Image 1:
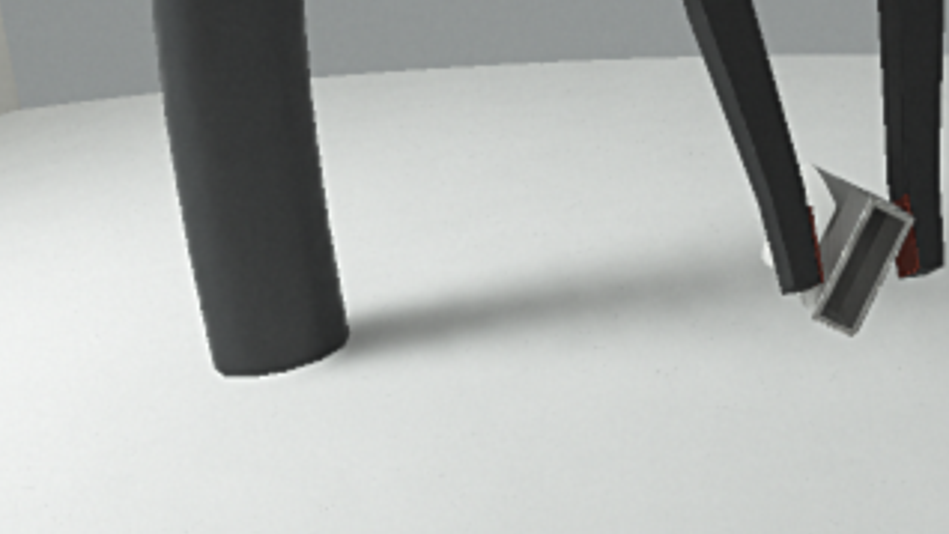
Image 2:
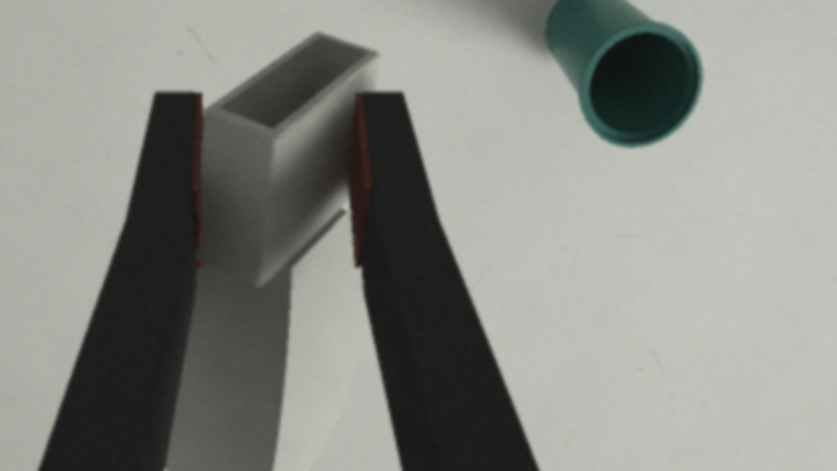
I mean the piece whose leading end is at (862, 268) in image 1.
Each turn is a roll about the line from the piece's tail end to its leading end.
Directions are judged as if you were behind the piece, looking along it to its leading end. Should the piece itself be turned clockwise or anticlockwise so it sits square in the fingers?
clockwise

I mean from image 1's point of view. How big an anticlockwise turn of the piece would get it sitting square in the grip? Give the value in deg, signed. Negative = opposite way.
32

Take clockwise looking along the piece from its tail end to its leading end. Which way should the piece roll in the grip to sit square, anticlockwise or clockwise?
clockwise

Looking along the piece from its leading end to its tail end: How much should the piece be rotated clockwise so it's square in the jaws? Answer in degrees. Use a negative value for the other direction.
-32
